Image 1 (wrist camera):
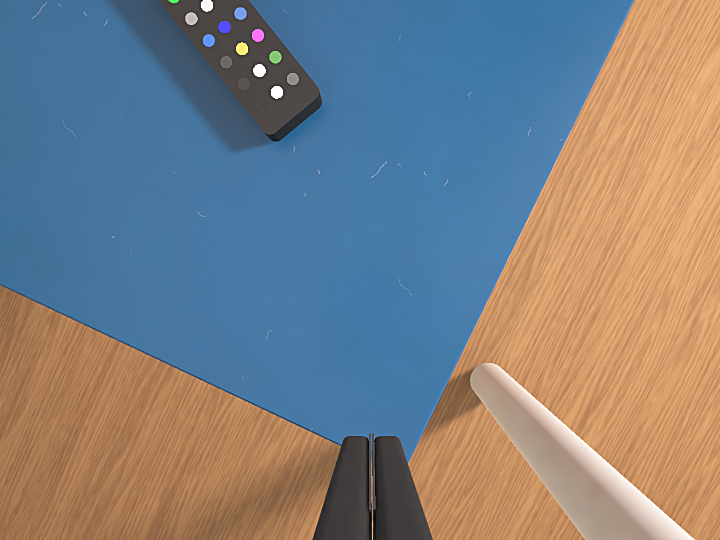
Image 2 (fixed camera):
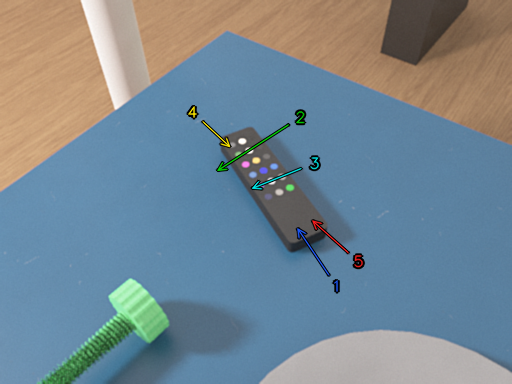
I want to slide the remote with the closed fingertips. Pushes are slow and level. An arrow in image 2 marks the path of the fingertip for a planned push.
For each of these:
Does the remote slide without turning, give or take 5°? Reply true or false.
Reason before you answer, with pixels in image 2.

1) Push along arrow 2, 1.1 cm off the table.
Center of mass: (269, 184)
Path: (288, 124) to (218, 170)
Looking along the push, its line passes 4.7 cm right of the center of mass.
Pushing on the right turns it counterclockwise.
Answer: false
